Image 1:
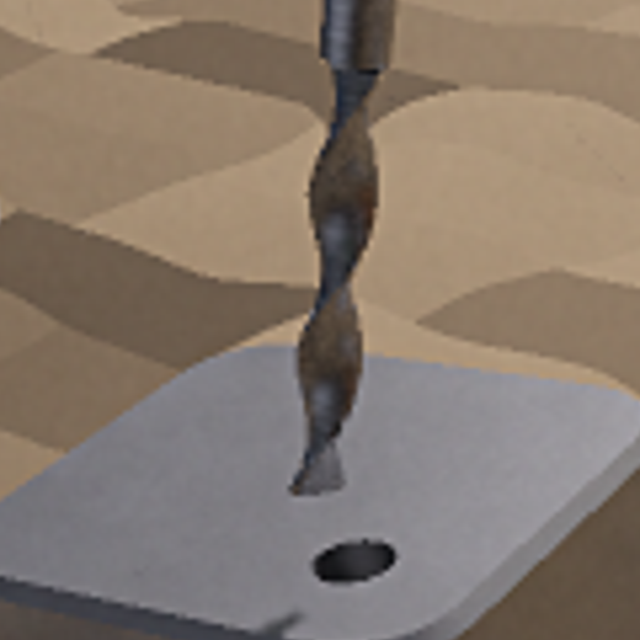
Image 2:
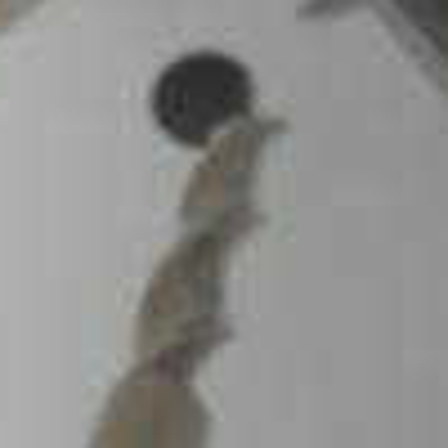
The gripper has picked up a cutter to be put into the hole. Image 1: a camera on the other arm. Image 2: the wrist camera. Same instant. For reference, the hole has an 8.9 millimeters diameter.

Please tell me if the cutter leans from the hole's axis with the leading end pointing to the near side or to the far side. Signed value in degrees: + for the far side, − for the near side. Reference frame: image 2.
6

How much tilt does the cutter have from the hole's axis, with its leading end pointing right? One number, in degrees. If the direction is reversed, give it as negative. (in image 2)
14

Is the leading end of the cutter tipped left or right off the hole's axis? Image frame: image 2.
right
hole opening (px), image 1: (353, 561)
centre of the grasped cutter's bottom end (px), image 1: (317, 487)
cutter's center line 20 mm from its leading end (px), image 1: (334, 296)
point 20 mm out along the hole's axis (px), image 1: (319, 384)
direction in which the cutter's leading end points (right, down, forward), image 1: [-0.12, 0.83, 0.54]
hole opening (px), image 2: (204, 100)
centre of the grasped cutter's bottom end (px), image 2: (251, 132)
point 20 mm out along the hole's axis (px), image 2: (233, 217)
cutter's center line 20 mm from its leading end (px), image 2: (213, 248)
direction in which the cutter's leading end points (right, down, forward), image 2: [0.24, -0.28, 0.93]
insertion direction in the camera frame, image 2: [-0.01, -0.32, 0.95]
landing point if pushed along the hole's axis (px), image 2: (235, 77)
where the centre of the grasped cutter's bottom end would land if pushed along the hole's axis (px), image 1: (335, 576)
